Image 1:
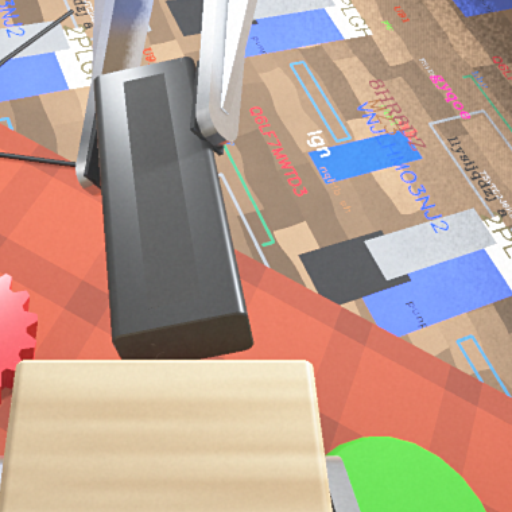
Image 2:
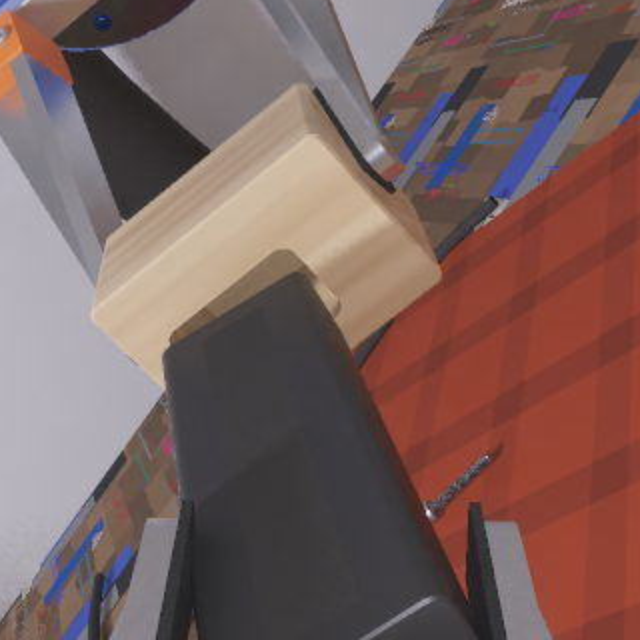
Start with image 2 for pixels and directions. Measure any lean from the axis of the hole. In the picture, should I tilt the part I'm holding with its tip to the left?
No
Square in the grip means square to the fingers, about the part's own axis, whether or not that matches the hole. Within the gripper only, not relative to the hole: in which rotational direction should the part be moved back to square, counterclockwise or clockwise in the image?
Clockwise
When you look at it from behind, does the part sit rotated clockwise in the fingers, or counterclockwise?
counterclockwise
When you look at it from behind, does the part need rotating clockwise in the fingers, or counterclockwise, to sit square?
clockwise
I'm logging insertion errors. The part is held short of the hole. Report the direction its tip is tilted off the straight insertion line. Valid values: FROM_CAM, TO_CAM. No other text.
FROM_CAM
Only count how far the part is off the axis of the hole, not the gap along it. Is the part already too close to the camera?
Yes
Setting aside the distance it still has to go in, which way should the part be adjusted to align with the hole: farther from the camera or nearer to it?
Farther
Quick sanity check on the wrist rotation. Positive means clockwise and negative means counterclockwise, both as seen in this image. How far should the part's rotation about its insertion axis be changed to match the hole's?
-10.8°
